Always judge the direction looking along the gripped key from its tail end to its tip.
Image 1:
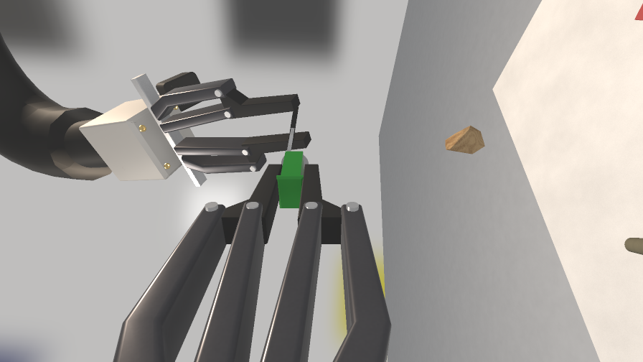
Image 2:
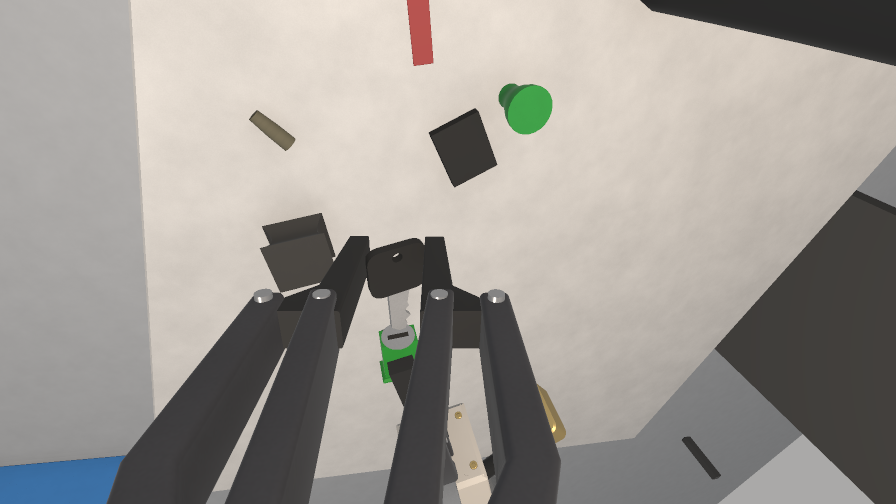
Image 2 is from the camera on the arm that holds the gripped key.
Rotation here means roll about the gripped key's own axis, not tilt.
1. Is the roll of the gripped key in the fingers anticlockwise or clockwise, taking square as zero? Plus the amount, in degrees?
25° anticlockwise
